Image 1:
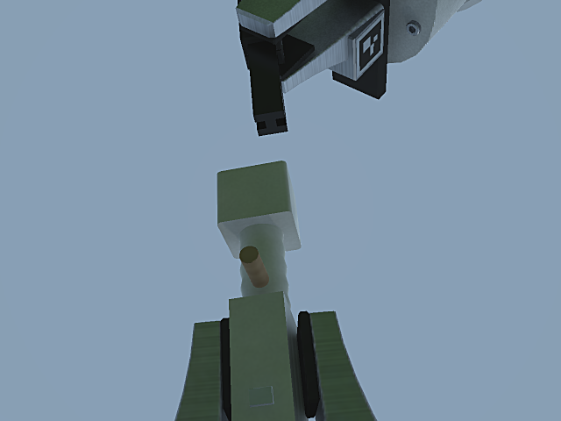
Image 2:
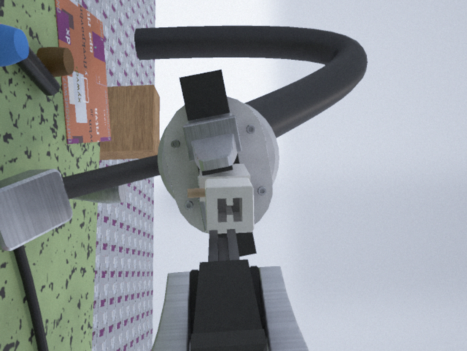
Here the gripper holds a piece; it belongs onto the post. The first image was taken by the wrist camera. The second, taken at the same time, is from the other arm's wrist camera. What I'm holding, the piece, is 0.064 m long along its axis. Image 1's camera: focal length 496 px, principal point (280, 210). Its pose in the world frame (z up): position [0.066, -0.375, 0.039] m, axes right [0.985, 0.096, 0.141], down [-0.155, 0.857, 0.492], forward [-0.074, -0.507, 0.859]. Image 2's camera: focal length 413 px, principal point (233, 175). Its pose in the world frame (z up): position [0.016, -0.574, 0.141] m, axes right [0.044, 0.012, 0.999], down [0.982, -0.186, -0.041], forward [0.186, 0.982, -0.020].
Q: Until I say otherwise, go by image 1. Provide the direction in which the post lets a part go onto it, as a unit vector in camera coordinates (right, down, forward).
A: [-0.09, -0.83, 0.55]
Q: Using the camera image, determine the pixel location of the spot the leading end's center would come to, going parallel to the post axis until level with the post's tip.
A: (253, 134)
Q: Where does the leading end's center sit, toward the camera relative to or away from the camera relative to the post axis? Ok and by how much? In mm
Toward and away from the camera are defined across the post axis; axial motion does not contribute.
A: away, 3.5 mm
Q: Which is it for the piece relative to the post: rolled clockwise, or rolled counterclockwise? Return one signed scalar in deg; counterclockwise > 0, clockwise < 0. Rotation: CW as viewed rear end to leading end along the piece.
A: 1
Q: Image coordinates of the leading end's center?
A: (257, 186)
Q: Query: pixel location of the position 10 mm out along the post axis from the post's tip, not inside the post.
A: (274, 154)
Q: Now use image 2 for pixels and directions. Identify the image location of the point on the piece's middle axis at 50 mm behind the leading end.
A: (223, 180)
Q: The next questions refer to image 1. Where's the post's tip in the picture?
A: (270, 123)
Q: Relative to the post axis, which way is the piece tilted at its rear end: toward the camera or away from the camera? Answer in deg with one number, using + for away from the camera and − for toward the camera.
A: -1
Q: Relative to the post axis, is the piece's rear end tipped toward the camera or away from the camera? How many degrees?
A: toward, 1°
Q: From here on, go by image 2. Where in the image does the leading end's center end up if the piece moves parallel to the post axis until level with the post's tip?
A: (232, 225)
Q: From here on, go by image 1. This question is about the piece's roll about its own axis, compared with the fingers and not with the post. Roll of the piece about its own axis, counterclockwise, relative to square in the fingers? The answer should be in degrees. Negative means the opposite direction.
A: 10
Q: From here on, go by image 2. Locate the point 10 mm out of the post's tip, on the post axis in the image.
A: (222, 231)
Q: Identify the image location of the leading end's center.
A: (230, 210)
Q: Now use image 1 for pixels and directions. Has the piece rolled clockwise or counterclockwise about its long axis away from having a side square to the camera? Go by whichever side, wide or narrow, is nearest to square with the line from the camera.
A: counterclockwise
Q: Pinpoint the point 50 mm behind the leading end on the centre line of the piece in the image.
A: (272, 404)
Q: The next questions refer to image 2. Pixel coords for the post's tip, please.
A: (222, 241)
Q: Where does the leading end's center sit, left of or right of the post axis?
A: right
